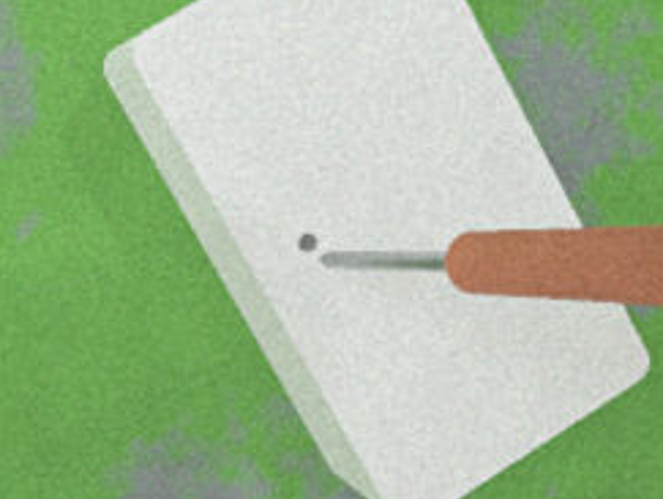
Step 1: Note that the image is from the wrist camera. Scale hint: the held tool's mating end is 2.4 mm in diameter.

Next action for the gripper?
Tilt the held tool's tail end 6 deg down in the image and 5 deg toward the camera, pivoting on its tip. Shift the held tool 1.9 mm up in the image and 0.8 mm toward the camera. Then guide it straight in.
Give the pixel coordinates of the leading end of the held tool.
(318, 259)
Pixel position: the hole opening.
(309, 243)
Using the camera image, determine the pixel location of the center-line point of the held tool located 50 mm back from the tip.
(529, 263)
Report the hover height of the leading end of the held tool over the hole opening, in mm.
3.4 mm
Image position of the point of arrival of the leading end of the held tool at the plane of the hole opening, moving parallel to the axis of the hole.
(311, 257)
